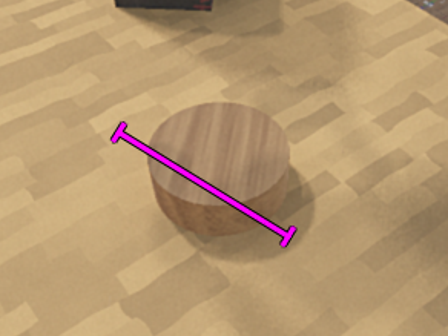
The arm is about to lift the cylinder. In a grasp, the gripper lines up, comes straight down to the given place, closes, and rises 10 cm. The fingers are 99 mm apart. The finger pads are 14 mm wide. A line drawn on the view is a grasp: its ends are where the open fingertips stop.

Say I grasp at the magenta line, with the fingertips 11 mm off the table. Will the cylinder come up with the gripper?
Yes.
